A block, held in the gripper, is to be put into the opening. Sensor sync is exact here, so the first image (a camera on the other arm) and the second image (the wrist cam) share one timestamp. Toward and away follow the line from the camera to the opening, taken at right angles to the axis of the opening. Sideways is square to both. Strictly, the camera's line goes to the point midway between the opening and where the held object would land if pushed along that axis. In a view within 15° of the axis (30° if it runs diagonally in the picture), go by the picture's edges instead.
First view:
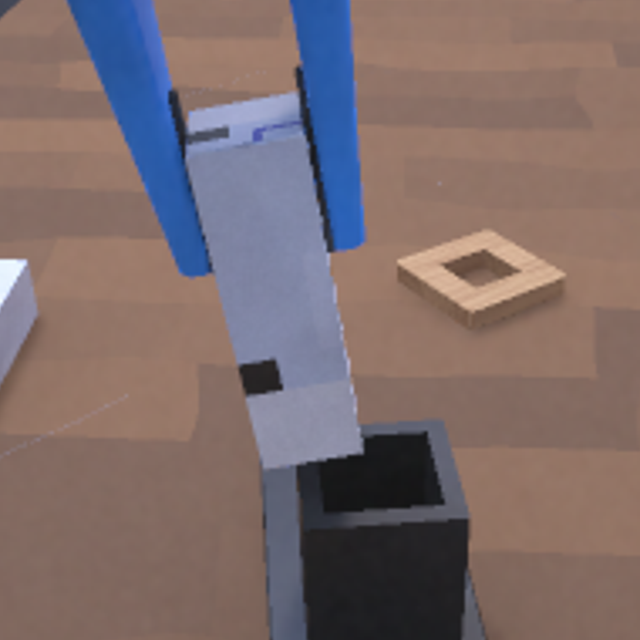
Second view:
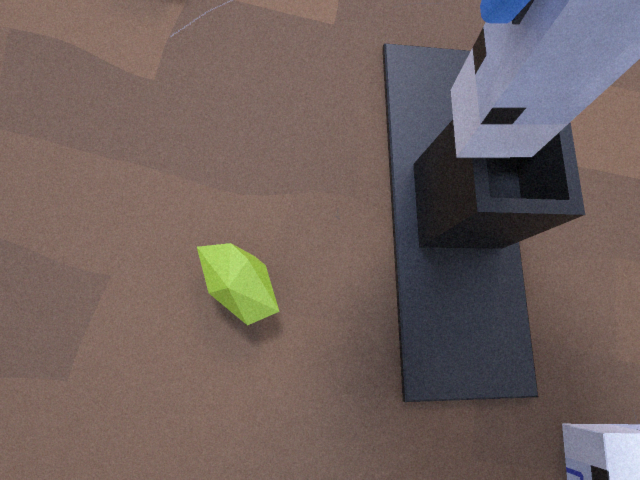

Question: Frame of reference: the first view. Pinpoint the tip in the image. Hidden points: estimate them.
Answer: (310, 432)
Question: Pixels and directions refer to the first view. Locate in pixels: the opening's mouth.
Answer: (377, 471)
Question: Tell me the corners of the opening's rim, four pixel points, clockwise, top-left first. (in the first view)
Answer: (314, 439), (426, 431), (445, 505), (323, 514)
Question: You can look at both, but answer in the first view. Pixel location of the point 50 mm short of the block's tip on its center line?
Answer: (261, 204)
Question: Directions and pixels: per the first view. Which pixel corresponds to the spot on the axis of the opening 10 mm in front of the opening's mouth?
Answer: (377, 430)
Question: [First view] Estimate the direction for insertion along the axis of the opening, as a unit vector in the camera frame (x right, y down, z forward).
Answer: [0.02, 0.81, 0.59]
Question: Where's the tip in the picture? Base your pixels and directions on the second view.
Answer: (489, 123)
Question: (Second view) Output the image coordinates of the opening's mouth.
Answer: (525, 158)
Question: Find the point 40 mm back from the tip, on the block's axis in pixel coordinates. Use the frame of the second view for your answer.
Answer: (573, 13)
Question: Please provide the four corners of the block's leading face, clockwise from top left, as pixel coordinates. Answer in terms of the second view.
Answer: (450, 90), (522, 90), (531, 157), (456, 157)
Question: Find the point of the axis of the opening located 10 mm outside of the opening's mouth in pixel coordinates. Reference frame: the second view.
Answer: (548, 142)
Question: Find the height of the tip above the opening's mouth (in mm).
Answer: 5 mm
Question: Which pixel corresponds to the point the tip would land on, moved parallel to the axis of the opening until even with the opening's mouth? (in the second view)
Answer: (480, 132)
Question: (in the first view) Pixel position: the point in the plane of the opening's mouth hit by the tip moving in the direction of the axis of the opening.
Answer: (311, 453)
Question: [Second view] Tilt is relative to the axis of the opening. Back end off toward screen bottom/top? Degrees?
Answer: Toward screen top, 5°
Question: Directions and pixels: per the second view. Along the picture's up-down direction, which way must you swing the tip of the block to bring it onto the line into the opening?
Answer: Upward
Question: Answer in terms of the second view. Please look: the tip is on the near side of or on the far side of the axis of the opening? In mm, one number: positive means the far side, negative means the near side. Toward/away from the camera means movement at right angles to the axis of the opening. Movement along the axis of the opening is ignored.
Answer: -6
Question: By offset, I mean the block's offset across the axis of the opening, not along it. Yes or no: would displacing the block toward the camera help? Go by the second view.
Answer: No
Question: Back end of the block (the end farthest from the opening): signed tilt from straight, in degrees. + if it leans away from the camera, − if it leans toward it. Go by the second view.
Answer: -6°
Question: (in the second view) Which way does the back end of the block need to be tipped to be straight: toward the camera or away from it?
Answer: The back end needs to be tipped away from the camera.
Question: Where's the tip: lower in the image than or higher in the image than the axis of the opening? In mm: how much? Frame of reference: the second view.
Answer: Higher, 13 mm
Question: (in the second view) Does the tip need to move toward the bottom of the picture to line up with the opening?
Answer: Yes
